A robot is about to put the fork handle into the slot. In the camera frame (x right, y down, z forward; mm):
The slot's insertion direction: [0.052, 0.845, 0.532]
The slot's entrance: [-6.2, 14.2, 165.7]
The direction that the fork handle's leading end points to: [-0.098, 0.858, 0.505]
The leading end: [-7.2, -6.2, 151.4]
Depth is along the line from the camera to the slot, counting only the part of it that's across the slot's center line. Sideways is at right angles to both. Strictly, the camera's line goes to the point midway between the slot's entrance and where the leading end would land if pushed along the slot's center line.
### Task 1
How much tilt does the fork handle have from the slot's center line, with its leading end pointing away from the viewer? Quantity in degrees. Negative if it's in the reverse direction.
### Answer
-1

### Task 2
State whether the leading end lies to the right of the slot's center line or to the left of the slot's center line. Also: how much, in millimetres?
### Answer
0.1 mm right

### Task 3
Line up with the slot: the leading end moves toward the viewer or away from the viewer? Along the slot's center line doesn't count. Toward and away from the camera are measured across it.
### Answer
away

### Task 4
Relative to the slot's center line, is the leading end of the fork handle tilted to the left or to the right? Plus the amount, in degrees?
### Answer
9° left
